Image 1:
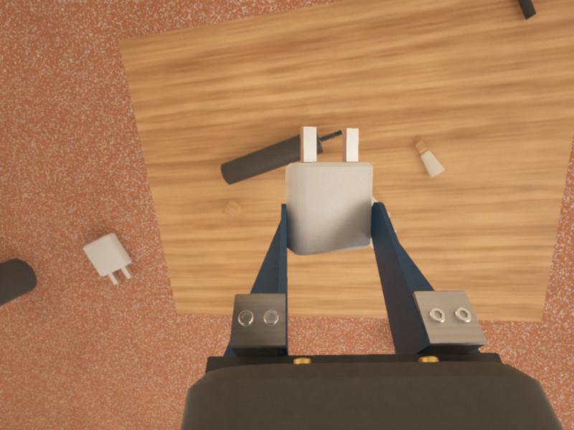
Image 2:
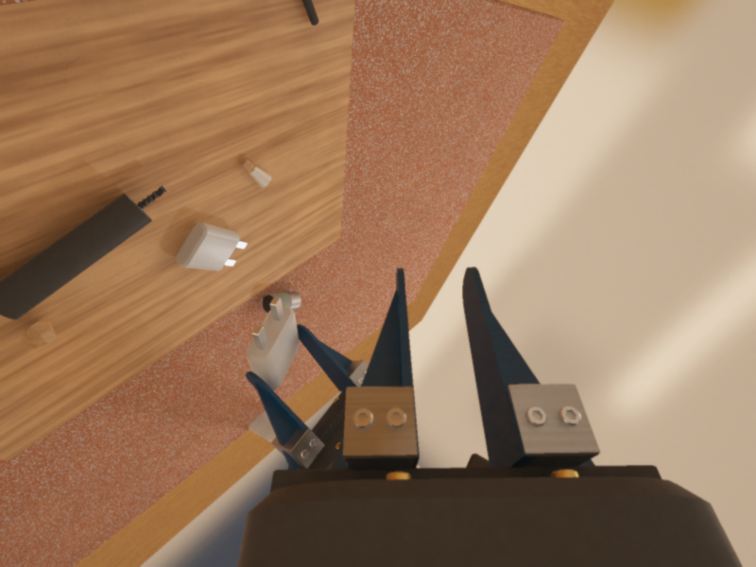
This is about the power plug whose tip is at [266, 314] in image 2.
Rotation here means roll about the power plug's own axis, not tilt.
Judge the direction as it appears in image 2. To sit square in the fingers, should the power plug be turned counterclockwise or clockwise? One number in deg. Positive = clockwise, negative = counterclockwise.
18

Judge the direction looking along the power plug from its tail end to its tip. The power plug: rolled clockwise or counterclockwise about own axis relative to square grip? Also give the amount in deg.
Clockwise, 18°

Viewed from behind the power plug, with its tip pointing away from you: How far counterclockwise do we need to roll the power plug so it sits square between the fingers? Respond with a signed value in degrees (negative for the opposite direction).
18

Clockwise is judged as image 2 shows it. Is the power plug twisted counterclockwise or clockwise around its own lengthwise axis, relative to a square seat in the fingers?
Counterclockwise
